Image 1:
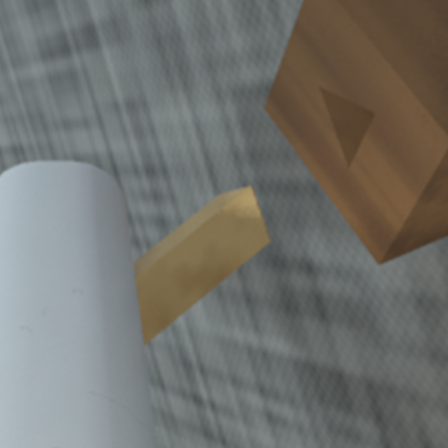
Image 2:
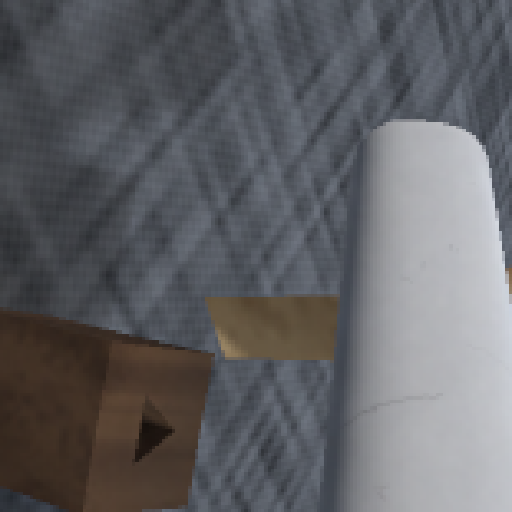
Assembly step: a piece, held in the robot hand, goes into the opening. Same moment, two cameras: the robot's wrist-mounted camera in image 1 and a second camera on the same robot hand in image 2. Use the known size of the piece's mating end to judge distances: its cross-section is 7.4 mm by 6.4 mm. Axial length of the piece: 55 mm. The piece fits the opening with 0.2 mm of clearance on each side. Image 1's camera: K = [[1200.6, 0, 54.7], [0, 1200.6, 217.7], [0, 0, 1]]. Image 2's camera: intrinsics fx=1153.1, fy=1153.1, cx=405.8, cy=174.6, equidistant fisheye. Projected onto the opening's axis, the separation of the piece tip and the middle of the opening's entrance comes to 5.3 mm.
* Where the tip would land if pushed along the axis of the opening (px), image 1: [292, 188]
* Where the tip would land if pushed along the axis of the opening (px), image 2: [187, 312]
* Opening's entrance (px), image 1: [347, 122]
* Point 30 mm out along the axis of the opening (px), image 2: [387, 491]
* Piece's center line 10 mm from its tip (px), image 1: [176, 263]
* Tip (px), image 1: [249, 205]
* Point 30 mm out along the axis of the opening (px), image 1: [55, 232]
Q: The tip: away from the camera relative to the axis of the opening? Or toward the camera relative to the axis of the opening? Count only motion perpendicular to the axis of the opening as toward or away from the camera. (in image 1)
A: Away
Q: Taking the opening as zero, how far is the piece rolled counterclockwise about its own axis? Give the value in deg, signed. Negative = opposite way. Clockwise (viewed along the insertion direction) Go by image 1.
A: +30
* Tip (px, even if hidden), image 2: [224, 320]
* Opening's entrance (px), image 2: [151, 430]
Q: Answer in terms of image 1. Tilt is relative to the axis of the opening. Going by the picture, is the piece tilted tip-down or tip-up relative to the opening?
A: tip-up
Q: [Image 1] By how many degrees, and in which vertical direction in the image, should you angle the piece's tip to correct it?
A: 16° down
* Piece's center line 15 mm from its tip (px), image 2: [323, 320]
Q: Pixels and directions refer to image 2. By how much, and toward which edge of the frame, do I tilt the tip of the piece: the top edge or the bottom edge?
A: 7° toward the top edge
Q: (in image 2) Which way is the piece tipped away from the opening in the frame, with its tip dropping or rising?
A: dropping
